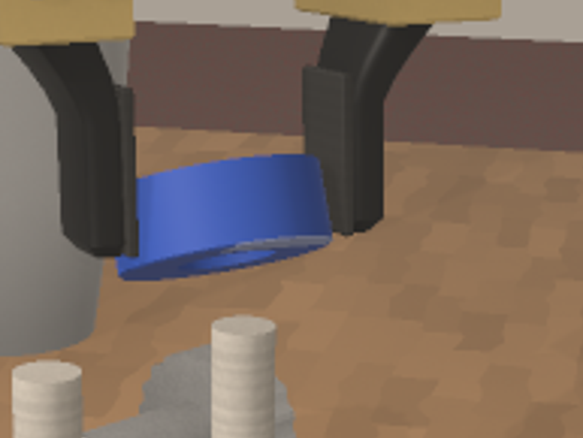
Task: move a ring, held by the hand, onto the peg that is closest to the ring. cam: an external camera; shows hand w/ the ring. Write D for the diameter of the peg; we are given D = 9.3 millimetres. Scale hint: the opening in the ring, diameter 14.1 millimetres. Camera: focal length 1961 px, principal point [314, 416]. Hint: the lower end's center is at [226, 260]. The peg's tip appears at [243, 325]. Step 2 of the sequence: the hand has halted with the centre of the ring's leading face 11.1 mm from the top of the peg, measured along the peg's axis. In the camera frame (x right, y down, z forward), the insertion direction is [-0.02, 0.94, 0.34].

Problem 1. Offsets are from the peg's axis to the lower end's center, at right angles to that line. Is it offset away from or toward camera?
Toward
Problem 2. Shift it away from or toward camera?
Away
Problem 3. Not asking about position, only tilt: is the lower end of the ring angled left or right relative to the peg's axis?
Right
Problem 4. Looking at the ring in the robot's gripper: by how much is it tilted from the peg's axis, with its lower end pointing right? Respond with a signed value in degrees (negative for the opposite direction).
10
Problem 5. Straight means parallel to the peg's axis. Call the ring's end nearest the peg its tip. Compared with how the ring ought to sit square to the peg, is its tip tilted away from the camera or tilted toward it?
Toward it
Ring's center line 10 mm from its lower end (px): [213, 189]
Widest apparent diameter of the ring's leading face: 217 px
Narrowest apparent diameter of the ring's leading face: 24 px
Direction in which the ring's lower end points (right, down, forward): [0.17, 0.98, -0.02]
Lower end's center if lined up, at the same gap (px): [244, 250]
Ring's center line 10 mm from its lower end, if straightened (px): [226, 189]
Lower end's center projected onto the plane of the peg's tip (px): [225, 336]
